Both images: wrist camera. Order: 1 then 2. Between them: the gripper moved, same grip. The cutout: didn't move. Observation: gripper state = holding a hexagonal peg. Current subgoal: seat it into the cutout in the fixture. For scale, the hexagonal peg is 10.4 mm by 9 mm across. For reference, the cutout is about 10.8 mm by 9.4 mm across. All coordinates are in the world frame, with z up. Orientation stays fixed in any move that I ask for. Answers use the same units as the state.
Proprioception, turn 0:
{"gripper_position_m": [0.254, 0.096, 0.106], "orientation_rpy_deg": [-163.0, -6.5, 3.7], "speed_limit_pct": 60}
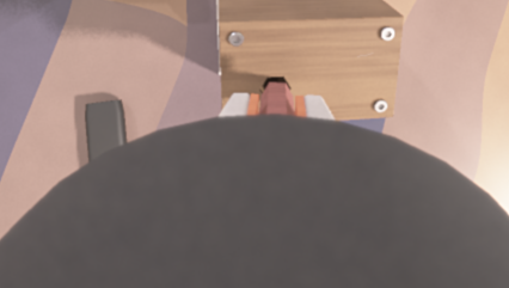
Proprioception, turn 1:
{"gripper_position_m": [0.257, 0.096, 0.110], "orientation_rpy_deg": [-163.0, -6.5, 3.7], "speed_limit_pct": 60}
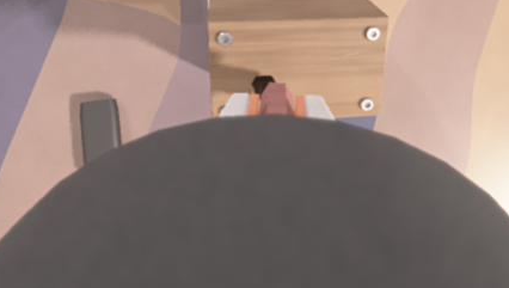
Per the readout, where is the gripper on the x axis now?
0.257 m

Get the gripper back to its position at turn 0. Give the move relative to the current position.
[-0.003, 0.000, -0.004]
